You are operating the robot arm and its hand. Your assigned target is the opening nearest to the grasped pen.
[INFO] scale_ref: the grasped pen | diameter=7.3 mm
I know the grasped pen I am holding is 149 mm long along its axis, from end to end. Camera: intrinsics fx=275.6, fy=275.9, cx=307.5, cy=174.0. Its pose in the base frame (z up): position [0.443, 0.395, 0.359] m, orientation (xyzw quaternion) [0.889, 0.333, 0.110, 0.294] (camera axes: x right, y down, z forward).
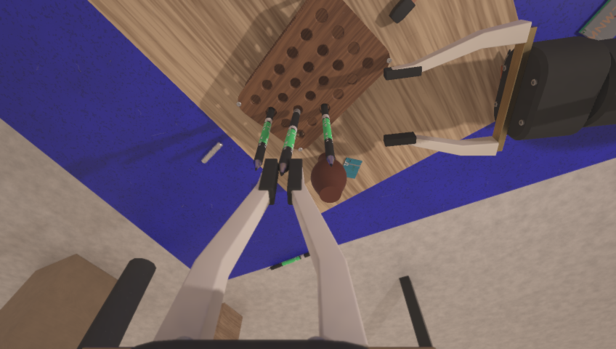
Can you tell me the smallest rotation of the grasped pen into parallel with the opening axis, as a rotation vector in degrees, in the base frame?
[7, 8, 0]
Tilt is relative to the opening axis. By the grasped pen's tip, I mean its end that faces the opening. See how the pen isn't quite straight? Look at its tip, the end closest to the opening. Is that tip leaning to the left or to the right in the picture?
Right
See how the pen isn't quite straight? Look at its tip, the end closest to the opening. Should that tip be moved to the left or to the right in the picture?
Left
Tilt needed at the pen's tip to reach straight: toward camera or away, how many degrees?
Toward, 10°
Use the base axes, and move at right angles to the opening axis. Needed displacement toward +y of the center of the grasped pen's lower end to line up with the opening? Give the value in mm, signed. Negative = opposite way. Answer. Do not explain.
-1.3
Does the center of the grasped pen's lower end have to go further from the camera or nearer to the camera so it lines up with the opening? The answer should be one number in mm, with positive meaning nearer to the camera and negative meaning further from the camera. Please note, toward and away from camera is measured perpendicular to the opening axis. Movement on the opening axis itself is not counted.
-1.9
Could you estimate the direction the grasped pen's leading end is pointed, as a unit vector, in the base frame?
[0.13, -0.12, -0.98]
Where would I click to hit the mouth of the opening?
(297, 110)
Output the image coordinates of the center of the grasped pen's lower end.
(297, 111)
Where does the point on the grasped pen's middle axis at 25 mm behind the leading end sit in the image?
(295, 118)
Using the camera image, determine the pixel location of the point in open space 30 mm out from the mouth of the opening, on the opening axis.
(296, 122)
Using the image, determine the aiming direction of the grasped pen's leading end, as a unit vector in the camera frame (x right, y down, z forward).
[0.03, -0.45, 0.89]
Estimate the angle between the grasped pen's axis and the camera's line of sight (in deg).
14
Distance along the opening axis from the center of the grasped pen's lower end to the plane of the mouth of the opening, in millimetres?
Unclear from this far: roughly 0 to 16 mm. A closer look would settle it.
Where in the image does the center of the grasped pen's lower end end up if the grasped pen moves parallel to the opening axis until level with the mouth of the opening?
(297, 108)
